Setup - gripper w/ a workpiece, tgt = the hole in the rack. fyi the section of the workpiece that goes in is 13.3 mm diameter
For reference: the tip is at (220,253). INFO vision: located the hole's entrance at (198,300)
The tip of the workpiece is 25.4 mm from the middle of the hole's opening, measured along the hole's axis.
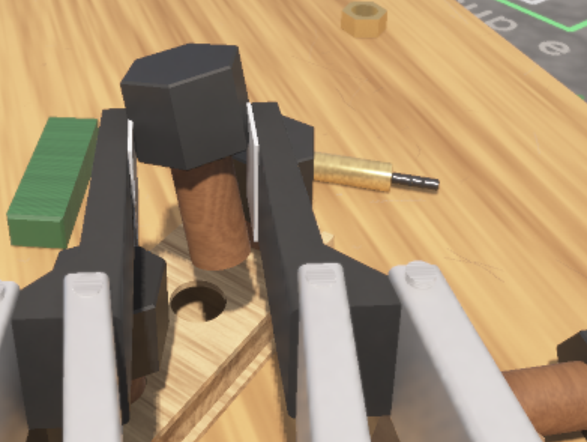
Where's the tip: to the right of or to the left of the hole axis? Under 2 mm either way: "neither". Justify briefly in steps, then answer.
Tip at (220,253), hole at (198,300)
Gap along the axis ≈ 25.4 mm
Pushed straight in, it lands at (222,339)
Its miss has a component of 23.3 px to the right
Scale that way ≈ 4.27 px/mm
Offset = 23.3 / 4.27 = 5.5 mm
Final answer: Right
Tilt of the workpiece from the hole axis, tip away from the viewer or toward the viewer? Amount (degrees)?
12° toward
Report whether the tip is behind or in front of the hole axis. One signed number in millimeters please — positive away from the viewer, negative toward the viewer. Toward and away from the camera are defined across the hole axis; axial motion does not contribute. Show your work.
Tip at (220,253), hole at (198,300)
Gap along the axis ≈ 25.4 mm
Pushed straight in, it lands at (222,339)
Its miss has a component of 38.8 px toward the viewer
Scale that way ≈ 3.25 px/mm
Offset = 38.8 / 3.25 = 11.9 mm
Final answer: -11.9
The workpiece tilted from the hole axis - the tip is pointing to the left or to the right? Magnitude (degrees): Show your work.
Tip at (220,253)
30 mm back along its center line: (193,125)
If it were straight, that would be at (218,137)
The difference has a component of 25.1 px to the left
At about 4.88 px/mm, that's 25.1 / 4.88 = 5.1 mm
Its top leans asin(5.1 / 30) = 10° that way, so its tip points to the right
Final answer: 10° right
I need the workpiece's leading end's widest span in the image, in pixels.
61
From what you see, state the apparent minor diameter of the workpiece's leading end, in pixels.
31
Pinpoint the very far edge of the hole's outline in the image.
(197,280)
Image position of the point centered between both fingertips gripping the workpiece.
(191,152)
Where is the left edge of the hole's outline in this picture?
(169,301)
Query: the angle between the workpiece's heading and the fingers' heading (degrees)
102
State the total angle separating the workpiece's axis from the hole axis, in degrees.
15
